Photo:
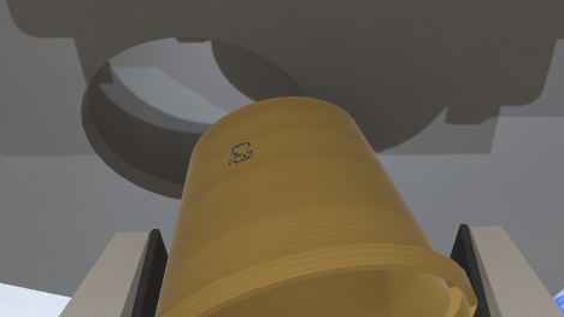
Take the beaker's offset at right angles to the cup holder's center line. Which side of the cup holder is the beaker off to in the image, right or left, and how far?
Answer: Right, 12 mm
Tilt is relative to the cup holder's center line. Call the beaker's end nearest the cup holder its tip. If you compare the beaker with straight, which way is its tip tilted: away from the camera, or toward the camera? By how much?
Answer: Toward the camera, 2 degrees
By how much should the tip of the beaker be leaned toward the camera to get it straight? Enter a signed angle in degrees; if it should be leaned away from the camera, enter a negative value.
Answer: -2°
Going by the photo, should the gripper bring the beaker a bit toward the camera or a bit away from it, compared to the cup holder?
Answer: A bit toward the camera, 1 mm.
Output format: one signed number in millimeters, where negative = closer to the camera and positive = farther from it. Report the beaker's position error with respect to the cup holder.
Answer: 1
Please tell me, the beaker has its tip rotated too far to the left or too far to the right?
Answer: Too far to the left.
